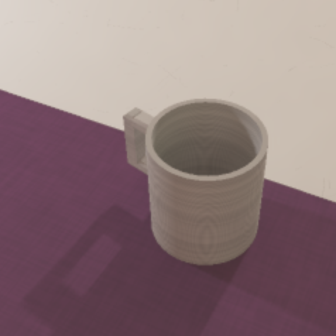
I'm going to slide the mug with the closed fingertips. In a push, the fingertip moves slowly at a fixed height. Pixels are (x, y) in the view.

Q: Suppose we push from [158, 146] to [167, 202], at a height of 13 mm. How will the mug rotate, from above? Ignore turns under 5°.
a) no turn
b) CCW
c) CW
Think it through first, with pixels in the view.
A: In the view, it goes mostly down.
The center of mass is at [197, 183]. Projected to the push's height, it's at [197, 204].
The push's line passes left of the center of mass.
Pushing down, left of the center of mass, turns it counterclockwise.
Answer: b
